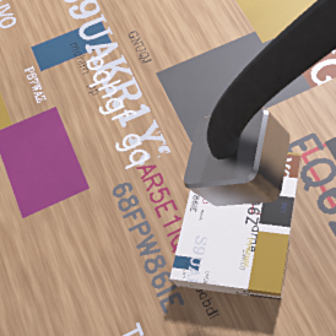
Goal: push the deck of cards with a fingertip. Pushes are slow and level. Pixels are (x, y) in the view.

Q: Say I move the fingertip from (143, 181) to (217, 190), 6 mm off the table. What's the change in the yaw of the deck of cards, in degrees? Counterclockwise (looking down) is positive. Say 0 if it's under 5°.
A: -13
